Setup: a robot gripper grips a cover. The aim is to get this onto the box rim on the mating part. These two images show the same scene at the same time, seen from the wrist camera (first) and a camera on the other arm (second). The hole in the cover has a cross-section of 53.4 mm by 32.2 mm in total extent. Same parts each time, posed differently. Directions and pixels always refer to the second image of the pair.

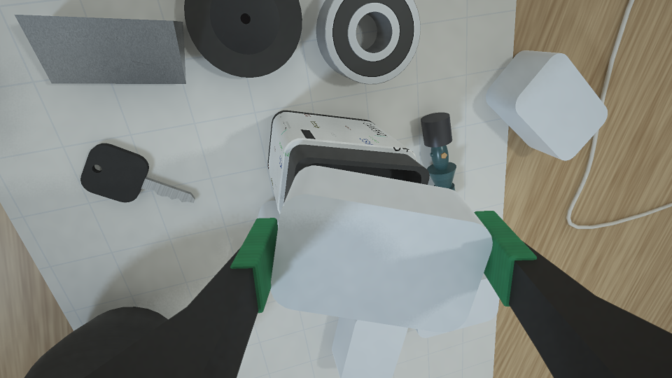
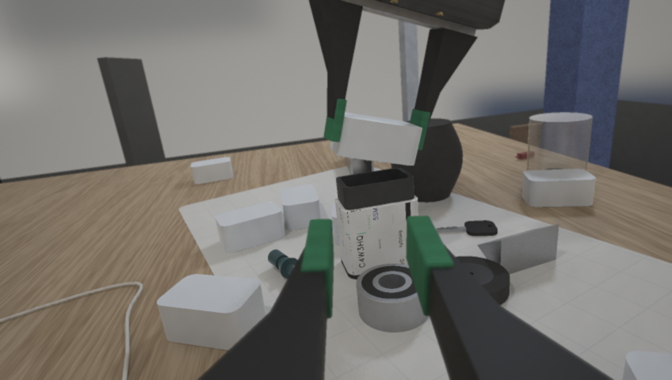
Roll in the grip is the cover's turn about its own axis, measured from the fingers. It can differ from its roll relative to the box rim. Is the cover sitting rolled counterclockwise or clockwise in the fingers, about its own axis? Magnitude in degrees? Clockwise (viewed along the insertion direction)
clockwise, 12°

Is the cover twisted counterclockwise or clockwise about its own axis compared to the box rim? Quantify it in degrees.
clockwise, 1°

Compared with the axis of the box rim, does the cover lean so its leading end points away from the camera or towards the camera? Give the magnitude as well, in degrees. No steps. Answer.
towards, 4°

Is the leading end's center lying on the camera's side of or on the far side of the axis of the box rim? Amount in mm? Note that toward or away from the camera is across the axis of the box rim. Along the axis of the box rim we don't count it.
far side, 2.4 mm
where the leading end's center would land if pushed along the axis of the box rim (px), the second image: [372, 176]

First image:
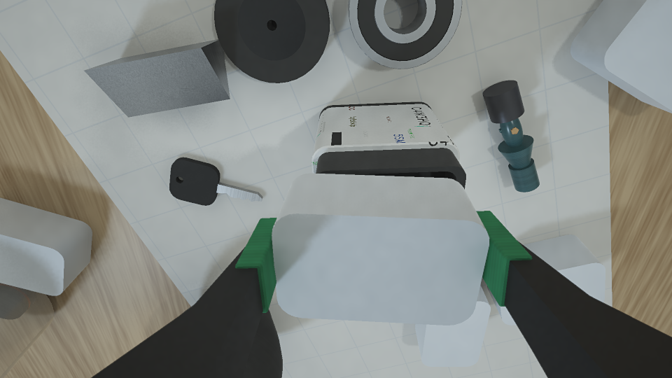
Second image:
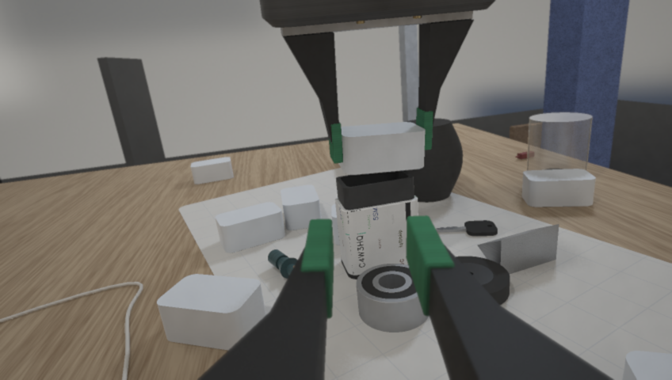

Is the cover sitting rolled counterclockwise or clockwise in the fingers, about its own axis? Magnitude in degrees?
clockwise, 3°

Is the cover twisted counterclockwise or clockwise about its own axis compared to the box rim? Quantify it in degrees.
clockwise, 3°

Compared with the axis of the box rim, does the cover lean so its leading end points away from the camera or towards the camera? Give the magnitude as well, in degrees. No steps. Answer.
away, 2°

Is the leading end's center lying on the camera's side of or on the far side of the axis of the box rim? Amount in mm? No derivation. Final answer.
far side, 2.8 mm
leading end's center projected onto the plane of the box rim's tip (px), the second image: [380, 175]

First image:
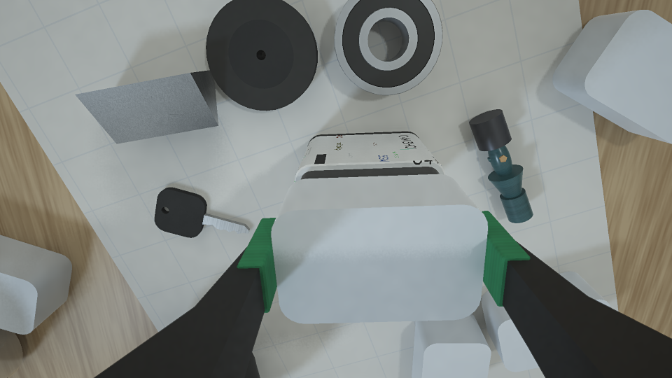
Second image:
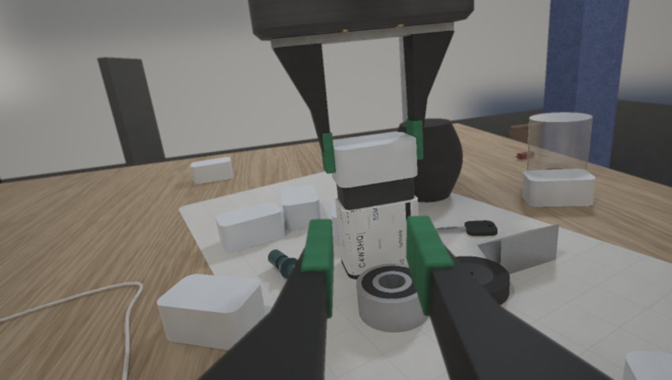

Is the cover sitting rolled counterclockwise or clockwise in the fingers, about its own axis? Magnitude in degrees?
0°

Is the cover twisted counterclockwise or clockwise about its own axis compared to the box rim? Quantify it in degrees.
0°

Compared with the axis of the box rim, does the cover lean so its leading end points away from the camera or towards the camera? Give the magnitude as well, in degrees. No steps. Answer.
0°

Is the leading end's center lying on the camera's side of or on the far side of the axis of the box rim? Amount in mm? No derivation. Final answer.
0.0 mm
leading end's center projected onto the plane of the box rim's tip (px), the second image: [373, 177]

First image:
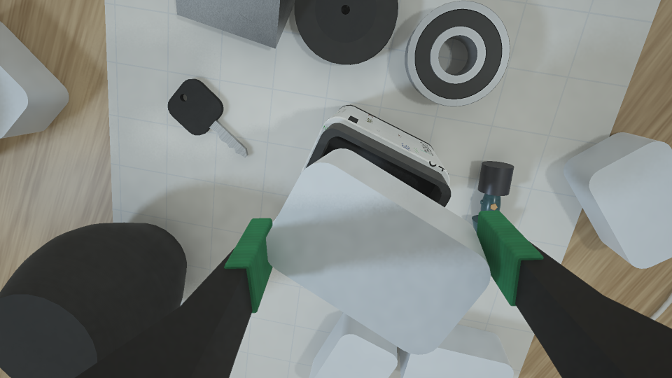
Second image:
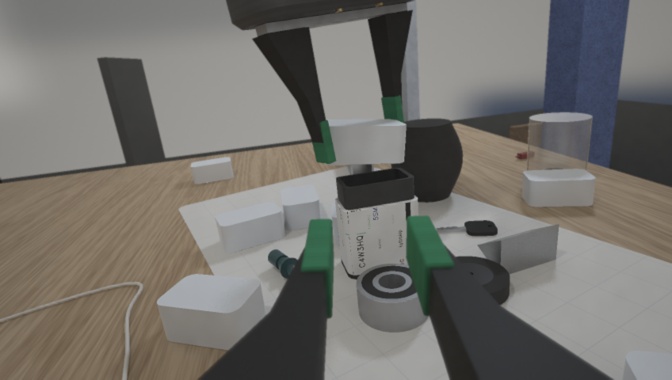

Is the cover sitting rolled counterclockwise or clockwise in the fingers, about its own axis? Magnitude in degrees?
clockwise, 32°

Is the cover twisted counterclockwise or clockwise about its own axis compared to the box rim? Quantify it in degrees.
clockwise, 3°

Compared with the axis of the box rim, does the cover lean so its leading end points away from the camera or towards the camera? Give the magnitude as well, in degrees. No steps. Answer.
towards, 2°

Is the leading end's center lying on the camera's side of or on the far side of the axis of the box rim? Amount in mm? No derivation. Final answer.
far side, 3.9 mm
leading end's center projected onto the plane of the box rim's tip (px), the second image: [362, 176]

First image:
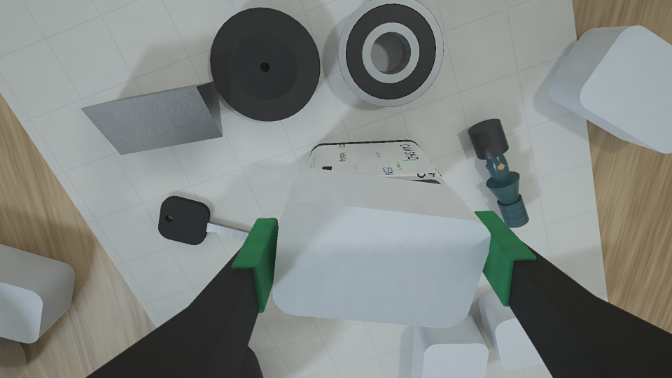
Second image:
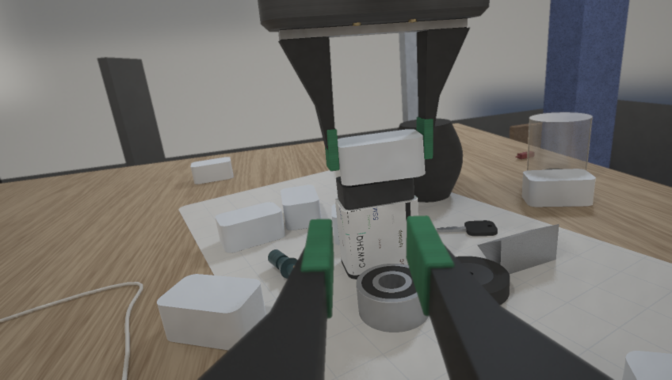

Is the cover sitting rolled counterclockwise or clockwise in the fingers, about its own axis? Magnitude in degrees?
clockwise, 11°

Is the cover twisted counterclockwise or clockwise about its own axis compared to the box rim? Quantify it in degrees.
clockwise, 11°

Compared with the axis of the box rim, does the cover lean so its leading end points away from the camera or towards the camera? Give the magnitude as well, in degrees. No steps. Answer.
towards, 1°

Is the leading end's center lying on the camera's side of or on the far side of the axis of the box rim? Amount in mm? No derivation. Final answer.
camera's side, 5.4 mm
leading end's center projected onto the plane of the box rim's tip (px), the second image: [381, 178]
